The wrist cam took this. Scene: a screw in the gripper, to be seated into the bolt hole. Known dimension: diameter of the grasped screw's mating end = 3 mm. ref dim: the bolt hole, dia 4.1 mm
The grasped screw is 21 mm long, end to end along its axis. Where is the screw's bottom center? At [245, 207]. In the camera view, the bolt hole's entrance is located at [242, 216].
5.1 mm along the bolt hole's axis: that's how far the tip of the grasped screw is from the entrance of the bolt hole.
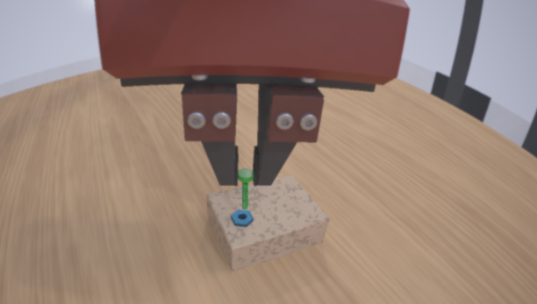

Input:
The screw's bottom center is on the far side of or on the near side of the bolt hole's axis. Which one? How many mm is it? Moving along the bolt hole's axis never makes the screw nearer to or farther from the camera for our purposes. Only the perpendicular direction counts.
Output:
1 mm to the far side
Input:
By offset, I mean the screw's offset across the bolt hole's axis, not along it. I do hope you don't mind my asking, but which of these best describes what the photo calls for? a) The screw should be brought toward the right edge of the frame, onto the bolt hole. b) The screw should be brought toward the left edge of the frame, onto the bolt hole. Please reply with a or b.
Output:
b
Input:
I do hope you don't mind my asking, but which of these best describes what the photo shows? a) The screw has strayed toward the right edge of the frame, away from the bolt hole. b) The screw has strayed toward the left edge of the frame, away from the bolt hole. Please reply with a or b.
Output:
a
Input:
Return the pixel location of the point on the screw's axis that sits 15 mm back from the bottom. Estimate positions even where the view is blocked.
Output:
[245, 183]
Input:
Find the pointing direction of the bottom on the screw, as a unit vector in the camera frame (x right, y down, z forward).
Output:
[0.01, 0.79, 0.61]
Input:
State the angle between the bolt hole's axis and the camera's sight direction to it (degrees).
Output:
46
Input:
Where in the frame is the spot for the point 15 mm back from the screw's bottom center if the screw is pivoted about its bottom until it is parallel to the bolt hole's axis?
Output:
[246, 183]
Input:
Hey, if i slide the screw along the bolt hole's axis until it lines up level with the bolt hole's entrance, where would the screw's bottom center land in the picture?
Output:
[244, 215]
